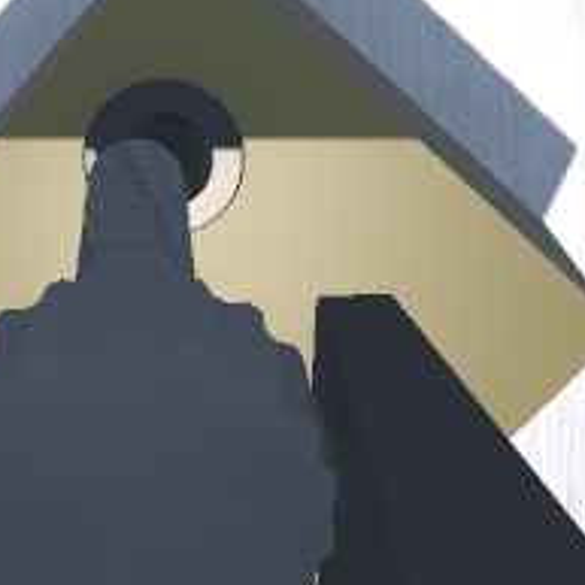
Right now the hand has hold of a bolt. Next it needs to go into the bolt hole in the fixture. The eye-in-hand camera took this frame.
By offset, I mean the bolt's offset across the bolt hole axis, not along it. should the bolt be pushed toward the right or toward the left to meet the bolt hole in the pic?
toward the right

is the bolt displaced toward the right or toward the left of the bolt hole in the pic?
toward the left

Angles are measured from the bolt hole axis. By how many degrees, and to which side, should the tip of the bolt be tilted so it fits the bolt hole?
3° to the right

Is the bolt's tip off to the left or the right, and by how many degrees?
The left, 3°

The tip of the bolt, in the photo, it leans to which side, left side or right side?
left

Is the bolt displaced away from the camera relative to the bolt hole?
Yes

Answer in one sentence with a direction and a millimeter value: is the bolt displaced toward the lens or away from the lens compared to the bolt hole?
It is displaced 1.1 mm away from the lens.
